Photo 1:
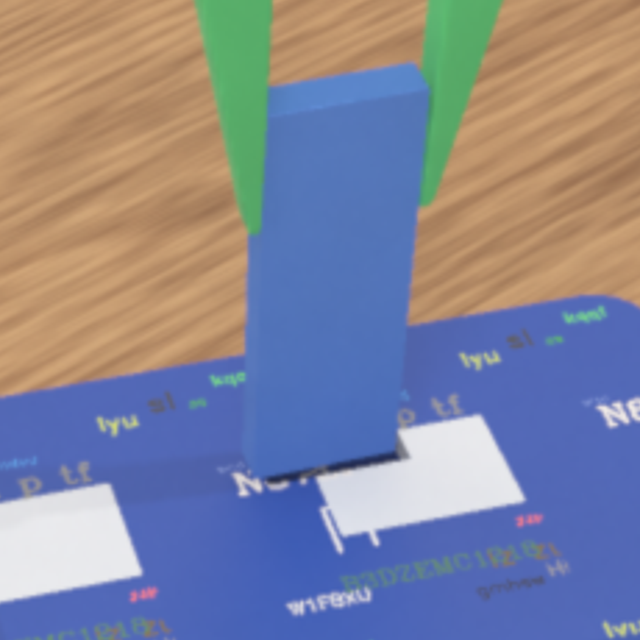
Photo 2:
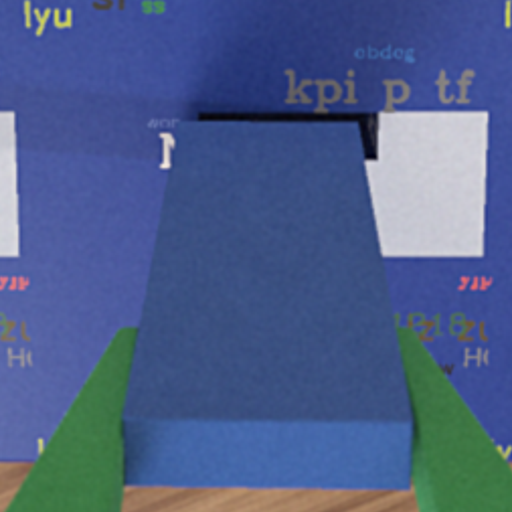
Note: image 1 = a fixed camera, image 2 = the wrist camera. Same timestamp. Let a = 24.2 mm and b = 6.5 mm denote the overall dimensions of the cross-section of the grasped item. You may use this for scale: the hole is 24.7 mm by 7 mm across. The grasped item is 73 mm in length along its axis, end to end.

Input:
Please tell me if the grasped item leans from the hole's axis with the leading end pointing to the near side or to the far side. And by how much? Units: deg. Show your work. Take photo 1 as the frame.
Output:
If it were straight, the grasped item would be seen about 46° from end-on
It's seen about 45° from end-on
Its rear end leans 46 - 45 = 1° to the near side, so its leading end points to the far side
=> Far side, 1°
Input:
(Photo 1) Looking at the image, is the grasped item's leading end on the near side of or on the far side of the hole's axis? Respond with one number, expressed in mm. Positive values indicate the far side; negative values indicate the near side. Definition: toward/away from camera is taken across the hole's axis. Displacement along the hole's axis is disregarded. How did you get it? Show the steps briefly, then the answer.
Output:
Photo 1: leading end at (318,452), hole at (333,457)
Photo 2: leading end at (267,144), hole at (288,136)
Let g be the gap along the axis, d the offset away from photo 1's camera, and s the offset to the right in photo 1
s ≈ -2.6 mm
In photo 1 it looks 0.7 mm out along the axis: 0.72 g + 0.7 d = 0.7
In photo 2 it looks 0.7 mm out along the axis: 0.33 g - 0.84 d + 0.44 s = 0.7
Solving: g = 2.2 mm, d = -1.3 mm
=> -1.3
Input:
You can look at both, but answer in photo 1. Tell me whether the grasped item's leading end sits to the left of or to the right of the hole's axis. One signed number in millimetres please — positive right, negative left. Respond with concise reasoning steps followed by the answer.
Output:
Leading end at (318,452), hole at (333,457)
Gap along the axis ≈ 2.2 mm
Pushed straight in, it lands at (317,462)
Its miss has a component of 15.6 px left
Scale that way ≈ 6.08 px/mm
Offset = 15.6 / 6.08 = 2.6 mm
=> -2.6
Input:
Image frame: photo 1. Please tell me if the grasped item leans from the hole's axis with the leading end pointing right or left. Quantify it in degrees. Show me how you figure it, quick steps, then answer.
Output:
Leading end at (318,452)
50 mm back along its center line: (333,214)
If it were straight, that would be at (338,209)
The difference has a component of 5.0 px left
At about 6.77 px/mm, that's 5.0 / 6.77 = 0.7 mm
Its rear end leans asin(0.7 / 50) = 1° that way, so its leading end points right
=> Right, 1°
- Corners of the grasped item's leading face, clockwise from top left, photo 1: (242,452), (382,424), (395,451), (253,480)
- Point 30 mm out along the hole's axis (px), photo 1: (346,319)
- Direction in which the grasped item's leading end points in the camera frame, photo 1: [0.00, 0.65, 0.76]
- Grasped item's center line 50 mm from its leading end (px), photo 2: (267,323)
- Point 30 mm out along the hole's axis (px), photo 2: (297,224)
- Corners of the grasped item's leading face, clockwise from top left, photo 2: (177,120), (357,122), (357,167), (178,166)
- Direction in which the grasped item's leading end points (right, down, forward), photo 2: [0.02, -0.21, 0.98]
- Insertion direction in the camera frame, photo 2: [0.00, -0.20, 0.98]
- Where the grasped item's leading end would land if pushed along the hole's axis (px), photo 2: (267,138)
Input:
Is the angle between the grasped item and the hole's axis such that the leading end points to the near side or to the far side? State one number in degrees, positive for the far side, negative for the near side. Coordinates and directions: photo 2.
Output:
-1
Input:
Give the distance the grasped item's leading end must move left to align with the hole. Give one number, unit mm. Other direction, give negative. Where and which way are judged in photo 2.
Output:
-2.9
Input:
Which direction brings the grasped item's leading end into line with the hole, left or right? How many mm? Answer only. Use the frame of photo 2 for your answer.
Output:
Right, 2.9 mm
